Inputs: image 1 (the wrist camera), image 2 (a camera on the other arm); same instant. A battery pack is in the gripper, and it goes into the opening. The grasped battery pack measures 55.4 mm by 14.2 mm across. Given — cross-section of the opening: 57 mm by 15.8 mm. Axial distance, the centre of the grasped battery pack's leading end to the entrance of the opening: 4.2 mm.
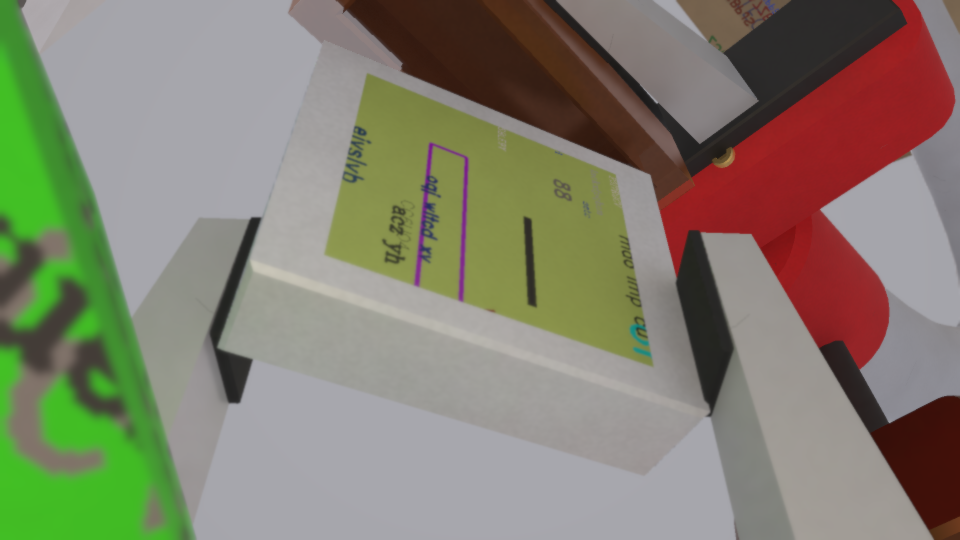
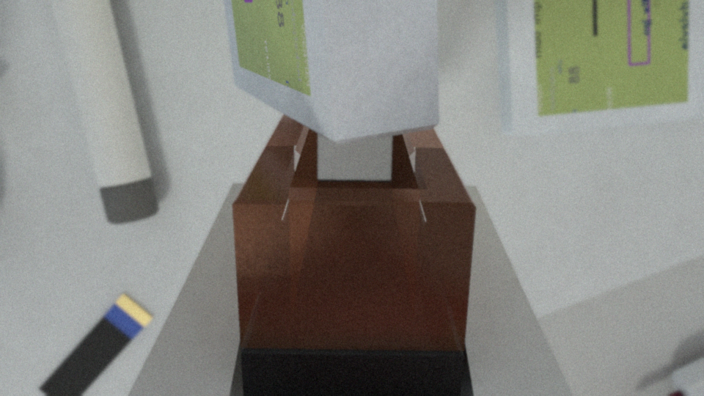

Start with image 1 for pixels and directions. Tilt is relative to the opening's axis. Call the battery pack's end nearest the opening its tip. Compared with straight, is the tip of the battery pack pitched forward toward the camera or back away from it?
The tip is pitched forward toward the camera.
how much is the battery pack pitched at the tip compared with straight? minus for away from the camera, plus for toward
+2°
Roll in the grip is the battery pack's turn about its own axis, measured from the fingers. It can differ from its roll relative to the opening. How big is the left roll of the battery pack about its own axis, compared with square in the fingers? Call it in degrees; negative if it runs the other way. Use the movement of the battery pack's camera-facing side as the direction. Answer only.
-23
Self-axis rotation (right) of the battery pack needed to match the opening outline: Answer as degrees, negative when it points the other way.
+23
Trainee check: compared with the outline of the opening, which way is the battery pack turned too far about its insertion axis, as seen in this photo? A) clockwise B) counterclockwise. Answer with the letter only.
B
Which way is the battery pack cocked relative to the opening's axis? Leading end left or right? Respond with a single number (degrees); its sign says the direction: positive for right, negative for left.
+4
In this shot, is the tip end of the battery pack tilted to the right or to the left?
It's tilted to the right.
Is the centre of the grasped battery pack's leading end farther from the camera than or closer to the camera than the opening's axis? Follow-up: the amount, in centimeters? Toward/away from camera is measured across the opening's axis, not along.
0.3 cm farther
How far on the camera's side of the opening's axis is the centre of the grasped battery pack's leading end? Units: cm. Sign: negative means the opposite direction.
-0.3
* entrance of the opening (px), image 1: [508, 108]
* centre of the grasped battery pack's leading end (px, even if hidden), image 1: [477, 144]
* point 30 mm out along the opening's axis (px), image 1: [525, 213]
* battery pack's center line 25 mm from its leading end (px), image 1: [475, 243]
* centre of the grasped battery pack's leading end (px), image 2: [314, 104]
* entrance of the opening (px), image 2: [355, 131]
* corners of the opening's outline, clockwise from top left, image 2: [317, 99], [393, 100], [420, 187], [288, 185]
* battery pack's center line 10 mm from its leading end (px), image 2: [308, 41]
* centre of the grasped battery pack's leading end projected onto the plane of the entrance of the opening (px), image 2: [314, 130]
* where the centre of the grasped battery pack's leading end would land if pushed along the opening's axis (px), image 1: [476, 131]
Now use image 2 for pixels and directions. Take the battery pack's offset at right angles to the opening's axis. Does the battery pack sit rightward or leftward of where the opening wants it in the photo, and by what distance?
Leftward, 7 mm
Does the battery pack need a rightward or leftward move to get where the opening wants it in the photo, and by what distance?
Rightward, 7 mm
